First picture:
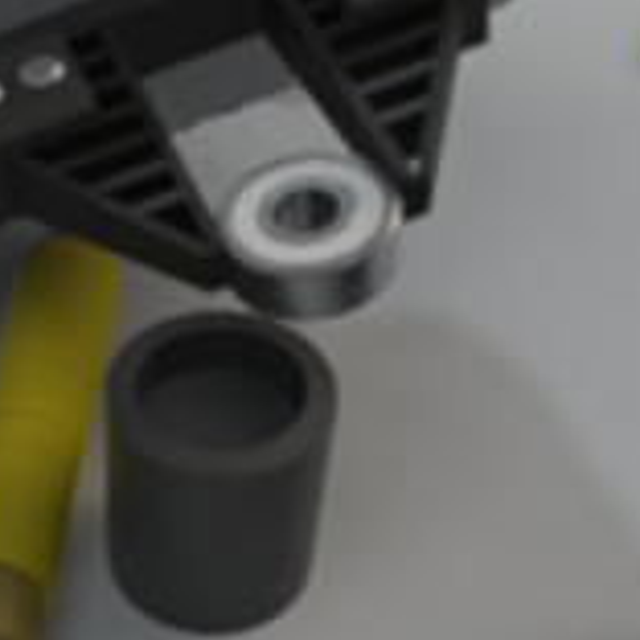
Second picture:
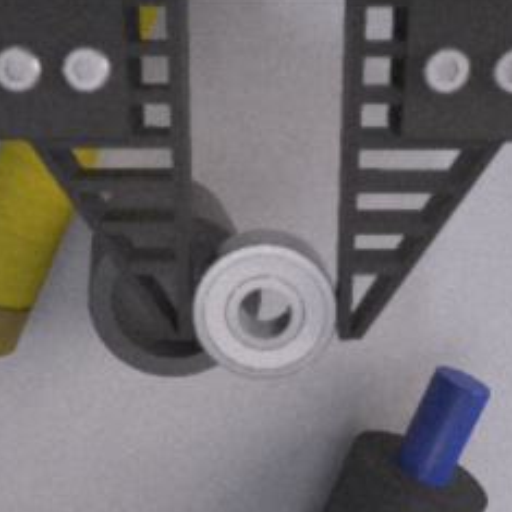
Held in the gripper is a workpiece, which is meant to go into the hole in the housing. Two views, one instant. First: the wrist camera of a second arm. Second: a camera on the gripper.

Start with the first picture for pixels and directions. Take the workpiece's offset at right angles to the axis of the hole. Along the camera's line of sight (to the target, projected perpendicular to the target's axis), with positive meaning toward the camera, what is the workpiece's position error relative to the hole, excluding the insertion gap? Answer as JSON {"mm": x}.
{"mm": -9.3}
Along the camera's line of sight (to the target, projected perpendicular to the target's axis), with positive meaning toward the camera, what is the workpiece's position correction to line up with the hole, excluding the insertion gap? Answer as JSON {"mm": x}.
{"mm": 9.3}
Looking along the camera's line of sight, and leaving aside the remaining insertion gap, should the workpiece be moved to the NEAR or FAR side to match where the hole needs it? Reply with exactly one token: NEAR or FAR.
NEAR
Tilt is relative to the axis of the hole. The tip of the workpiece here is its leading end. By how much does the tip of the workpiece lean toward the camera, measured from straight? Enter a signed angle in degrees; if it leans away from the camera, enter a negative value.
-3.9°
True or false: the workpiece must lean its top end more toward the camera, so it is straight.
False
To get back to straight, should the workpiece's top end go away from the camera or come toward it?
Away
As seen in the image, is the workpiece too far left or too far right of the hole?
Too far right
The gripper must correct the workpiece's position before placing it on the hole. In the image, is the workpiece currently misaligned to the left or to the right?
To the right
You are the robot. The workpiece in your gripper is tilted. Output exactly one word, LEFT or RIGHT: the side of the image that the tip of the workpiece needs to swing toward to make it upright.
LEFT
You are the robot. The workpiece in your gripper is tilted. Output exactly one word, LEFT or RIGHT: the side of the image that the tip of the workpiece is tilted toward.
RIGHT
